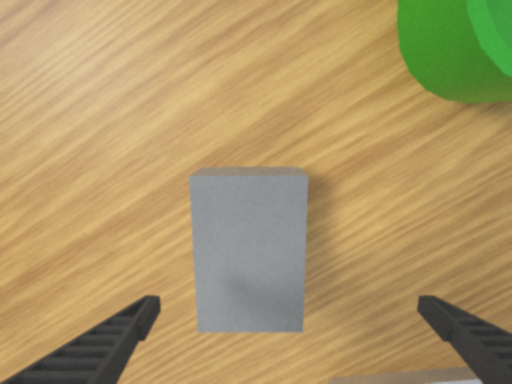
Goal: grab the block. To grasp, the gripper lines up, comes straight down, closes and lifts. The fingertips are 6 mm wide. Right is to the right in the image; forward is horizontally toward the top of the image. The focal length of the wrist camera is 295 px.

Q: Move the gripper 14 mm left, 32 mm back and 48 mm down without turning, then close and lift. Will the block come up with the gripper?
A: Yes

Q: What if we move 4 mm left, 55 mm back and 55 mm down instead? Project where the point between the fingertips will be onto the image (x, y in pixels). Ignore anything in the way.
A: (269, 332)
